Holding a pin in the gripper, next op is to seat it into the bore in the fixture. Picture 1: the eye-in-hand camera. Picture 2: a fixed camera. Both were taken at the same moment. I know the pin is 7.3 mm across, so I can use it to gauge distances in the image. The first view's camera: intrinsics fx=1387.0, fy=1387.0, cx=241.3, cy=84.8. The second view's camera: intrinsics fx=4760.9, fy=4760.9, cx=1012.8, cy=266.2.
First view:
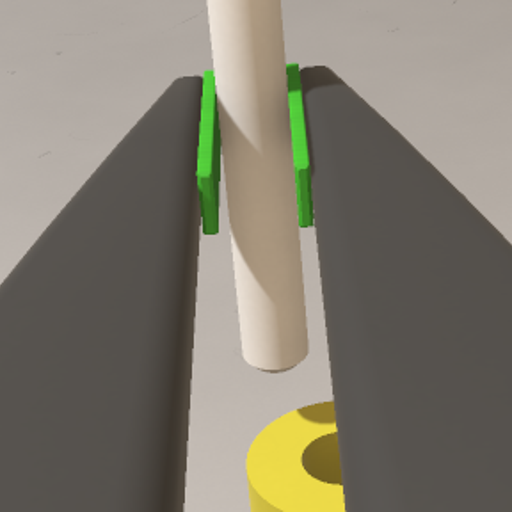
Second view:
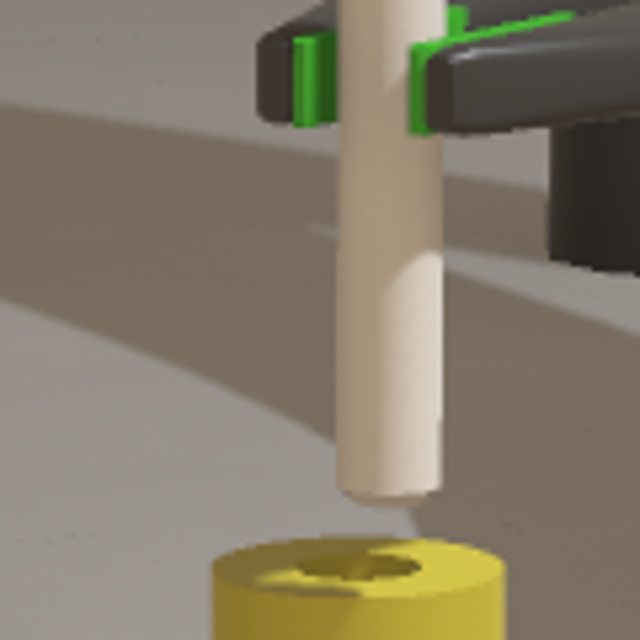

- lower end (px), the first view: [276, 360]
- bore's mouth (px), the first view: [344, 457]
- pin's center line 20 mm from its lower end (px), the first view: [261, 199]
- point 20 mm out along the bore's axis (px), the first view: [332, 294]
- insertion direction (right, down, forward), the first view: [0.09, 0.93, 0.36]
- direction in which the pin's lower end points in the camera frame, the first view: [0.09, 0.93, 0.36]
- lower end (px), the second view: [388, 501]
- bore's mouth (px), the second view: [357, 566]
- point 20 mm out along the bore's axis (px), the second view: [359, 295]
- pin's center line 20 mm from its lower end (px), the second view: [390, 220]
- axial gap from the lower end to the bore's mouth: 7.0 mm
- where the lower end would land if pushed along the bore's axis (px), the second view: [387, 599]
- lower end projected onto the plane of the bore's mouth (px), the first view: [281, 413]
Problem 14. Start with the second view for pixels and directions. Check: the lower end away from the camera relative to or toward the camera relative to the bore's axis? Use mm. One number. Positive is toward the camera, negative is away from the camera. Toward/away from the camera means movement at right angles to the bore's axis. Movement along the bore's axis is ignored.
10.7
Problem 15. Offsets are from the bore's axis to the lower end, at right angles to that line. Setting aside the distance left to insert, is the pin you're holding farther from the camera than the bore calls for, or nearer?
Nearer
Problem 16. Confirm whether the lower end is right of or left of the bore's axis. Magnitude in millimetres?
right, 2.1 mm
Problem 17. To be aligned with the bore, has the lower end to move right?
no
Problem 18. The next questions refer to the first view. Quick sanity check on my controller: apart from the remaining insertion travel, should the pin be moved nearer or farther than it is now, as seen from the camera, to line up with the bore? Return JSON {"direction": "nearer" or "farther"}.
{"direction": "nearer"}
